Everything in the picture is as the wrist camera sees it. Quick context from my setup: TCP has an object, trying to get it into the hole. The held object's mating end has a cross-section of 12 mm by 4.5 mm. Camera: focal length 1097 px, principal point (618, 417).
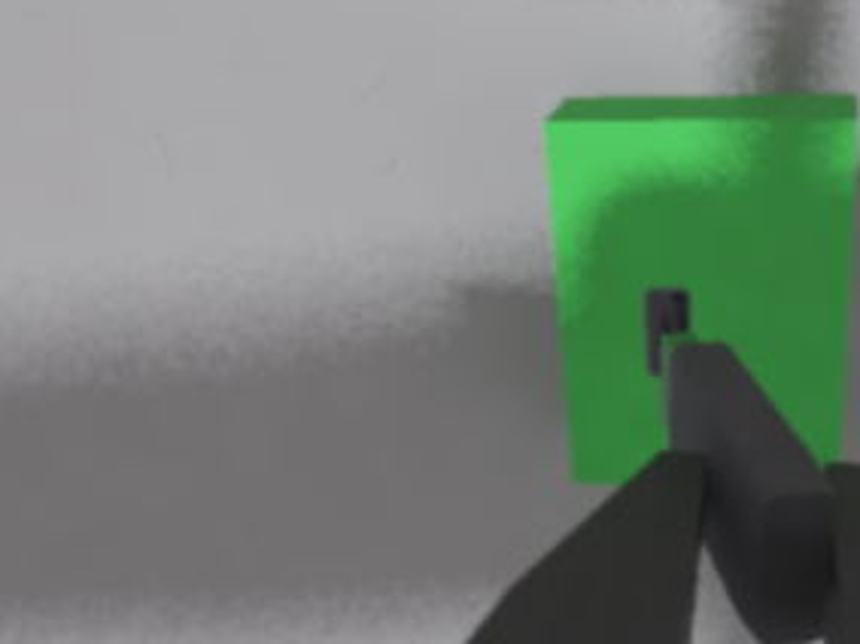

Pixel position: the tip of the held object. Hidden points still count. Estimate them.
(677, 375)

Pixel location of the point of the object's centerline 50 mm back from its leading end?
(796, 572)

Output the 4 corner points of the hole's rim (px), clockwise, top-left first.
(648, 291), (685, 292), (687, 373), (651, 372)

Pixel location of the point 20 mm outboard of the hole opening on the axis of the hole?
(648, 397)

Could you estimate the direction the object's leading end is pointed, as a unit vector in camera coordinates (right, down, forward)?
[-0.17, -0.40, 0.90]

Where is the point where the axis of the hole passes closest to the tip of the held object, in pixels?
(655, 373)

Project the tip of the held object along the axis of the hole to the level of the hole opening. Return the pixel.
(688, 334)

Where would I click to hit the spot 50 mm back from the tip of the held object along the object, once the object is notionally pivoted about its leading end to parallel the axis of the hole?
(613, 612)

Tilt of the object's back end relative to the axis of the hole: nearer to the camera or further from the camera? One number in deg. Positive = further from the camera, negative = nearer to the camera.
-10

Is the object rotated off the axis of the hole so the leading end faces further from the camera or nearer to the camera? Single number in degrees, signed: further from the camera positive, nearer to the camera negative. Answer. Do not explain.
10

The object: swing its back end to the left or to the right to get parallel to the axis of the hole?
left

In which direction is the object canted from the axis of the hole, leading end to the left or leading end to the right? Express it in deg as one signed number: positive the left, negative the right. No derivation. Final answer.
18

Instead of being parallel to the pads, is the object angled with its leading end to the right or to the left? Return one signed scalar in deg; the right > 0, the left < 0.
-17

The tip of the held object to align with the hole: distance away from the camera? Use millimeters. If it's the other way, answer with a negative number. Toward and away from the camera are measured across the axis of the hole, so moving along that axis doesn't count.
0.7

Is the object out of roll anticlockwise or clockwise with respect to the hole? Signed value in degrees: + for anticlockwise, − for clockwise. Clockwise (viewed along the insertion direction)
-3

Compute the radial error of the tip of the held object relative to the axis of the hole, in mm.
2.9 mm
